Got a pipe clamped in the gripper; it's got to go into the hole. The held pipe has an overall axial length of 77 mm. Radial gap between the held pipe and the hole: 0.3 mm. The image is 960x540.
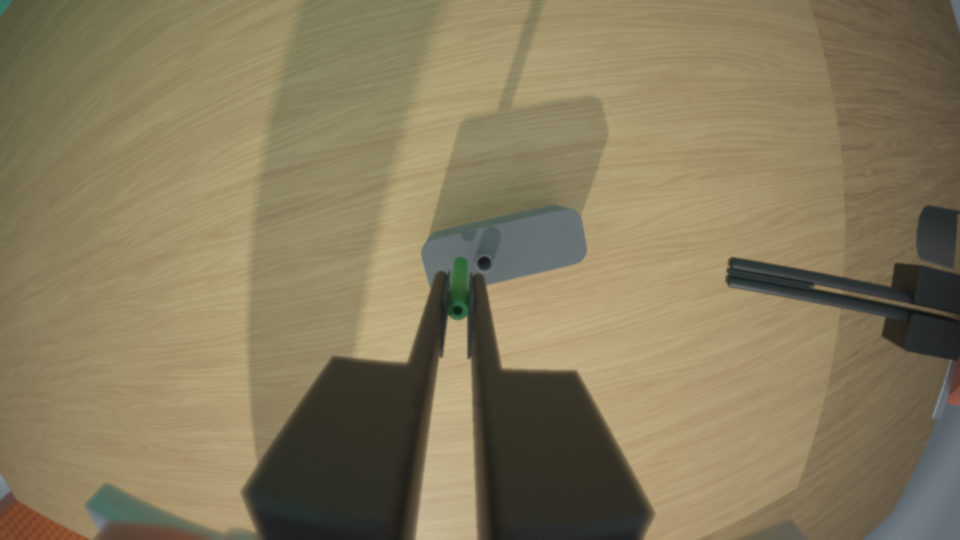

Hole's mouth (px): (484, 263)
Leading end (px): (460, 263)
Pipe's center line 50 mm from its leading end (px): (459, 289)
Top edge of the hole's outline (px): (484, 256)
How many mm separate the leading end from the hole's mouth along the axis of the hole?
Can't tell exactly from nearly end-on: roughly 0 to 4 mm. A side view would help.
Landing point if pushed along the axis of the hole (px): (460, 263)
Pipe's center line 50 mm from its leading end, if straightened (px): (459, 289)
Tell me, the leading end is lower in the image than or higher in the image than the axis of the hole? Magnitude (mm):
Higher, 0.1 mm
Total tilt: 0.1 deg
